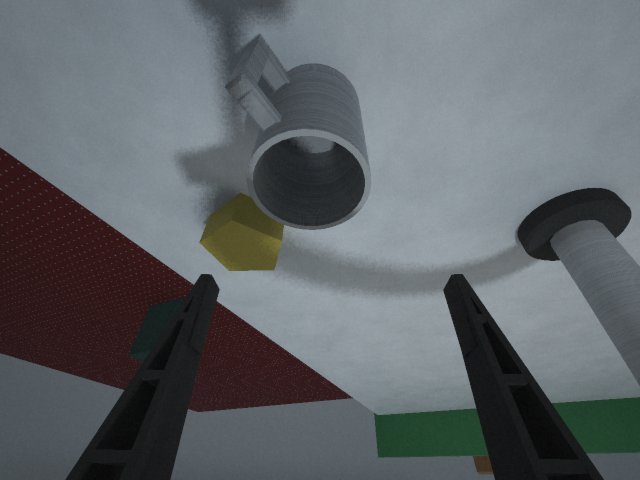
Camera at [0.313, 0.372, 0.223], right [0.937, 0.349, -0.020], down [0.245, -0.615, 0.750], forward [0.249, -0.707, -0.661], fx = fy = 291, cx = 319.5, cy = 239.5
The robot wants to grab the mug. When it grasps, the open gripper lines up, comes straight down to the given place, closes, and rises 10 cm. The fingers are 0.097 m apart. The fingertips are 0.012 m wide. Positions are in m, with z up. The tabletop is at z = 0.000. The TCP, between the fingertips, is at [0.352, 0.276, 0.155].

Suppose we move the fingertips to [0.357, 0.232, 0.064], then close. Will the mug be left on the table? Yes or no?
Yes

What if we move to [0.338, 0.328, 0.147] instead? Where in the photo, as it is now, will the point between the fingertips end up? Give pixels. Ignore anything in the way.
[350, 162]

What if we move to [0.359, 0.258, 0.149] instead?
[329, 294]

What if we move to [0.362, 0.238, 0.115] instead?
[321, 262]

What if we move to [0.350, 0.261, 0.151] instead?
[313, 291]

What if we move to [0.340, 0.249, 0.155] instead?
[285, 306]

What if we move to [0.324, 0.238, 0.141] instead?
[252, 285]

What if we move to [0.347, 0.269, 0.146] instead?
[314, 271]

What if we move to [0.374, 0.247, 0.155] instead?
[348, 320]
